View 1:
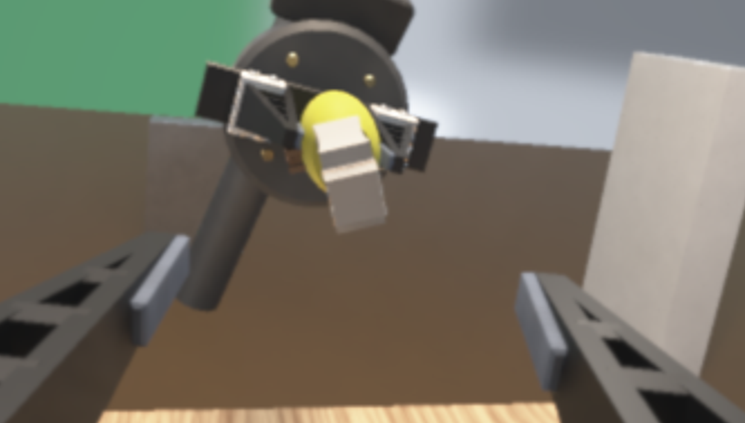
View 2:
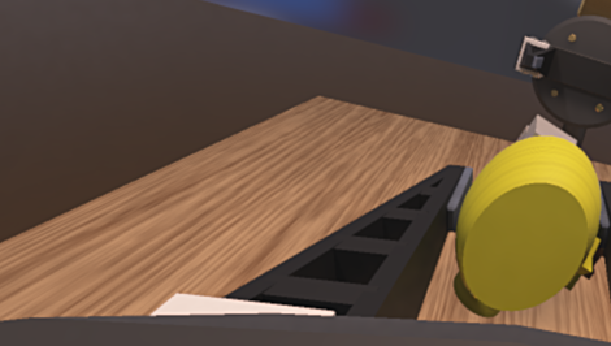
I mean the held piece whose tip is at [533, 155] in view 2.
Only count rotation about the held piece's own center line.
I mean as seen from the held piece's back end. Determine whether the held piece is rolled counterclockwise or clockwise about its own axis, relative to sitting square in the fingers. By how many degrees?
Clockwise, 28.1°
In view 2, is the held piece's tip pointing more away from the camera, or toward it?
Away
